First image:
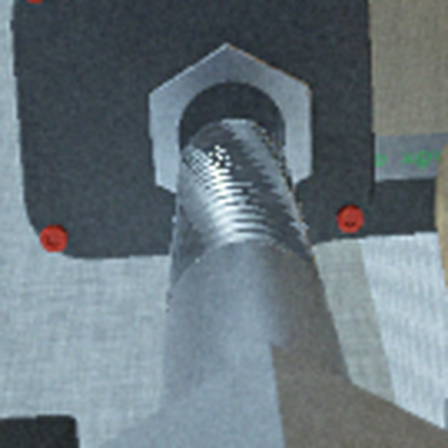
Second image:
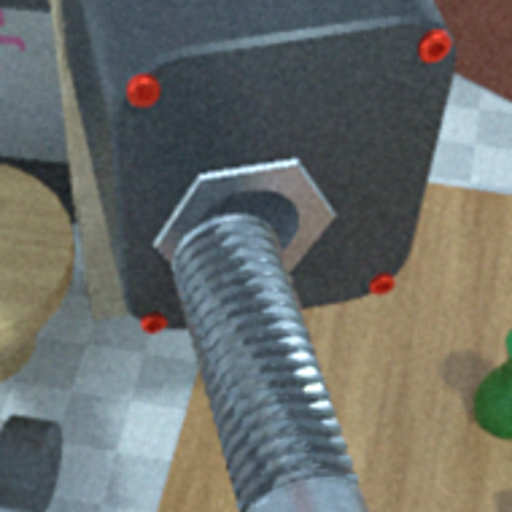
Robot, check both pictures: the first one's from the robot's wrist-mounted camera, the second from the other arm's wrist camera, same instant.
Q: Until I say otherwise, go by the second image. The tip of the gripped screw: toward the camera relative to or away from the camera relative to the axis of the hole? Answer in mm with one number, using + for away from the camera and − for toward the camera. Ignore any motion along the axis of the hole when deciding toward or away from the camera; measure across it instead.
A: -1.6
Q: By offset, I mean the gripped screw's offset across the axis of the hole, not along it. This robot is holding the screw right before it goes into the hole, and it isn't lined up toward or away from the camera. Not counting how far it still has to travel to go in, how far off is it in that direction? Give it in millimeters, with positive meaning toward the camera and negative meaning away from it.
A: +1.6 mm
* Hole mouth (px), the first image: (231, 134)
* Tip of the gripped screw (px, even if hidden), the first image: (232, 168)
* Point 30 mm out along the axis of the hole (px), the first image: (238, 190)
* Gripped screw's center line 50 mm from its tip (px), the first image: (245, 295)
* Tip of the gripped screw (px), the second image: (223, 251)
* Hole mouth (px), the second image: (245, 231)
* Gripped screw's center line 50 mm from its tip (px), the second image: (293, 481)
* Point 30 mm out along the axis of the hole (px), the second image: (286, 359)
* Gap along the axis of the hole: 4.1 mm
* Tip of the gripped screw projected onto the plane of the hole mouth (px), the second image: (218, 235)
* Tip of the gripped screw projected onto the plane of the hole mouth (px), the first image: (231, 161)
